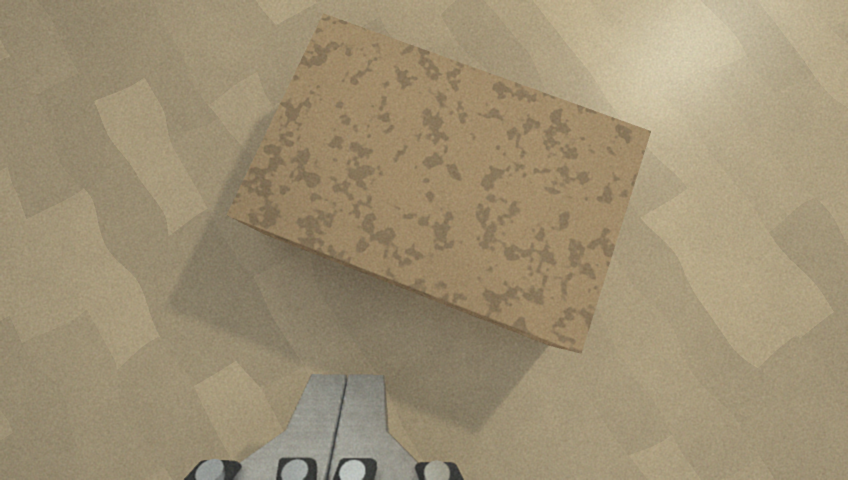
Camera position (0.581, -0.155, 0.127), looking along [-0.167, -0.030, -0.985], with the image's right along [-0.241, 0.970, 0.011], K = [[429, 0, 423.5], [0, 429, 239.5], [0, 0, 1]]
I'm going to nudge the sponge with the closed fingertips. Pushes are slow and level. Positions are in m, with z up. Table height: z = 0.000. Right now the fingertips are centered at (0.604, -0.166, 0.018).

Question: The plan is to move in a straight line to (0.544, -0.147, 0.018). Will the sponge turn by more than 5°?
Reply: Yes

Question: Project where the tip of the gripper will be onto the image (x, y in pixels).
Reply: (480, 182)

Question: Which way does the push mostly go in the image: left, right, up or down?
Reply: up

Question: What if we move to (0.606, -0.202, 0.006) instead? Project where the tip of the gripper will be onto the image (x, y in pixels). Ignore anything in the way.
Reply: (229, 361)

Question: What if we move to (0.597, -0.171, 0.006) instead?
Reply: (347, 357)
